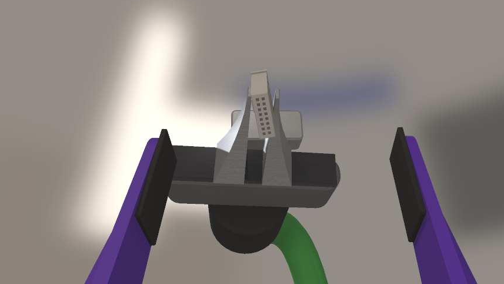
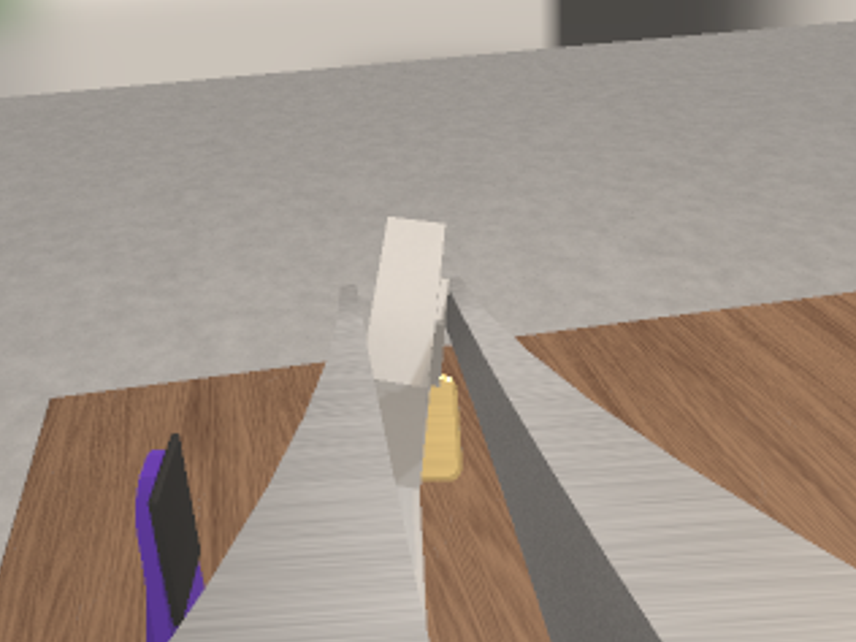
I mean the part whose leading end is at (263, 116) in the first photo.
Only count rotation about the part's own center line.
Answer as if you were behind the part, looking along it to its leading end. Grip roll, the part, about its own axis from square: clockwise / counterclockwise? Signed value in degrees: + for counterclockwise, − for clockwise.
-14
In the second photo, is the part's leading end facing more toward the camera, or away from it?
away
